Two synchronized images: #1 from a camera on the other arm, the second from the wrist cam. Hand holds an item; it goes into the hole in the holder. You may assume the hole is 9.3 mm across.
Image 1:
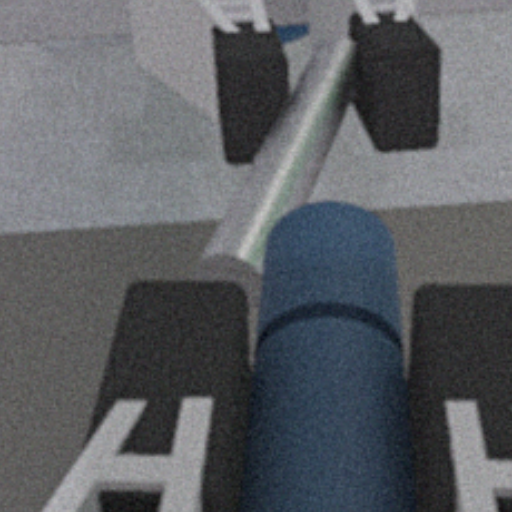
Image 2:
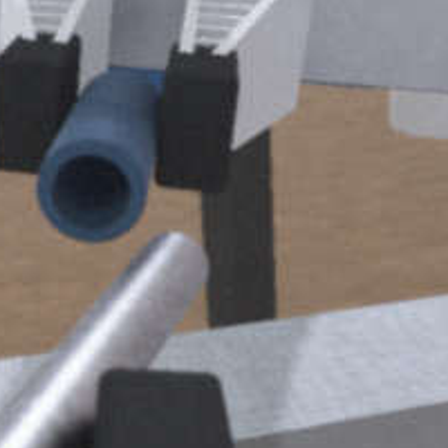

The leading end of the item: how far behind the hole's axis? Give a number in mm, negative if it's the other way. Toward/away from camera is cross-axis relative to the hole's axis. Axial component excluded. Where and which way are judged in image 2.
5
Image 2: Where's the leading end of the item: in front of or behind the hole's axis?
Behind
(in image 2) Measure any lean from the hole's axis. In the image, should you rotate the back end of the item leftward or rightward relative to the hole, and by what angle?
Rightward, 13°
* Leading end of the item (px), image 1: (230, 284)
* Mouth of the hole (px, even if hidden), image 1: (329, 251)
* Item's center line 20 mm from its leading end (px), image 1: (283, 176)
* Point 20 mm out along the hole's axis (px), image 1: (330, 140)
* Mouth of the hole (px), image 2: (90, 192)
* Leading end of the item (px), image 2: (174, 264)
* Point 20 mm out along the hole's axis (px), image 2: (64, 264)
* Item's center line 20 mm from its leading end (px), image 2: (116, 341)
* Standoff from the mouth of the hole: 3 mm
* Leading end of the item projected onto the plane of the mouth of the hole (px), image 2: (175, 255)
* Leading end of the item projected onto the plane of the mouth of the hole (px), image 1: (228, 300)
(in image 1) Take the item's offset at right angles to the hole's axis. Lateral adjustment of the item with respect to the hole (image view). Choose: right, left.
Right
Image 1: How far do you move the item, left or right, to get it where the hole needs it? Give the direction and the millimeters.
10 mm right
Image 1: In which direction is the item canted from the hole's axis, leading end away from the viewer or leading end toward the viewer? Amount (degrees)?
1° away
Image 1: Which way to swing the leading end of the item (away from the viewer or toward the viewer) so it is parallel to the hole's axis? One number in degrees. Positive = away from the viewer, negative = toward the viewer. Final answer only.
-1
